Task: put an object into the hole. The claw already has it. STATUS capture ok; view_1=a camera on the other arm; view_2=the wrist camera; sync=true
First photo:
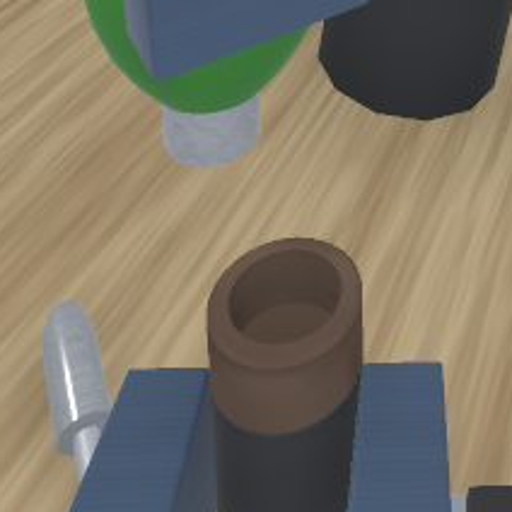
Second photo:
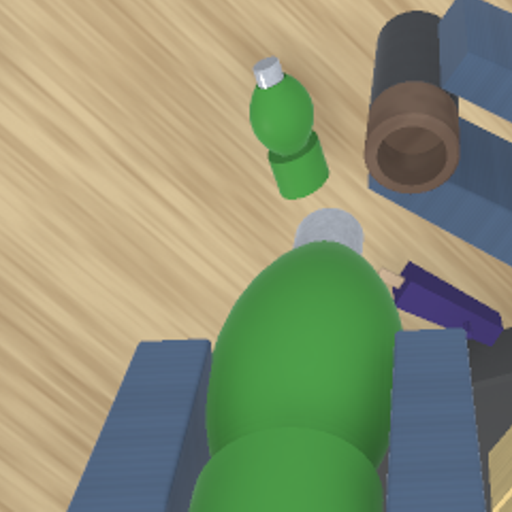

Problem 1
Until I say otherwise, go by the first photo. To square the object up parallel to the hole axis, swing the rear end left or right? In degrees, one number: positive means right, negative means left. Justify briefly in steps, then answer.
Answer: Tip at x=213, y=135
10 mm back along its center line: x=210, y=31
If it were straight, that would be at x=207, y=32
The difference has a component of 3.6 px right
At about 12.9 px/mm, that's 3.6 / 12.9 = 0.3 mm
Its rear end leans asin(0.3 / 10) = 2° that way, so its tip points left
Final answer: -2

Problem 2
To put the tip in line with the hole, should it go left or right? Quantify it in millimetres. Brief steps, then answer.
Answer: Tip at x=213, y=135, hole at x=285, y=294
Gap along the axis ≈ 9.7 mm
Pushed straight in, it lands at x=218, y=230
Its miss has a component of 65.1 px left
Scale that way ≈ 12.58 px/mm
Offset = 65.1 / 12.58 = 5.2 mm
Final answer: Right, 5.2 mm

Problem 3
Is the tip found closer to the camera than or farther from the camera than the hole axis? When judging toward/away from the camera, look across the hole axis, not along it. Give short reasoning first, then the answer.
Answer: The first photo: tip at x=213, y=135, hole at x=285, y=294
The second photo: tip at x=330, y=234, hole at x=412, y=156
Let g be the gap along the axis, d the offset away from the first photo's camera, and s the offset to the right in the first photo
s ≈ -5.2 mm
In the first photo it looks 12.4 mm out along the axis: 0.69 g + 0.72 d + 0.03 s = 12.4
In the second photo it looks -9.2 mm across the axis (right is positive): -0.96 d + 0.28 s = -9.2
Solving: g = 9.8 mm, d = 8.1 mm
Final answer: Farther
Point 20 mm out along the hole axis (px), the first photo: x=278, y=80
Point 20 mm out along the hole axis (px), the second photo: x=406, y=293
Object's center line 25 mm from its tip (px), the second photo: x=295, y=458
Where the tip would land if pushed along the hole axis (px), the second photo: x=339, y=173

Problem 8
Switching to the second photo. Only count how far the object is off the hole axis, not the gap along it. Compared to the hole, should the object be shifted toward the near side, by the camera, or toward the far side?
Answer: Toward the near side, 3.2 mm.

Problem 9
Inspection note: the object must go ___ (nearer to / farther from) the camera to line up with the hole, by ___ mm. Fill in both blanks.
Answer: Nearer to, 3.2 mm

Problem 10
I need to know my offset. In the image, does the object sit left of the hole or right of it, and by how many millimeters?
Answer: Left of it, 9.0 mm

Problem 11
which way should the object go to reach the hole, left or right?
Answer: right
